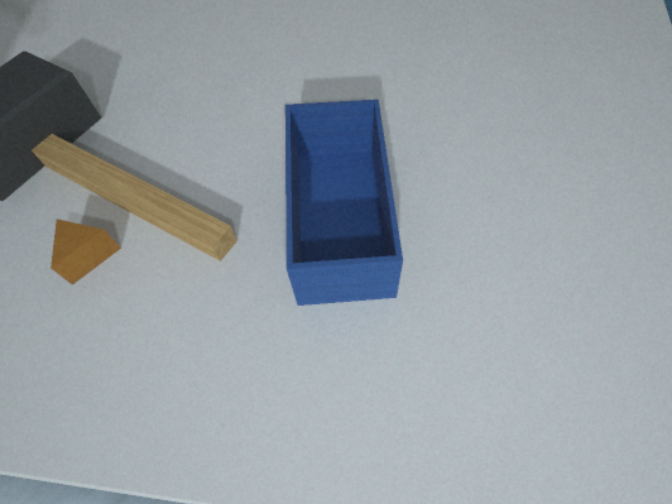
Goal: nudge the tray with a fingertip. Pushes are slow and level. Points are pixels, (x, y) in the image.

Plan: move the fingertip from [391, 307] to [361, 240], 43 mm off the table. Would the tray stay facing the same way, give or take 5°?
Yes
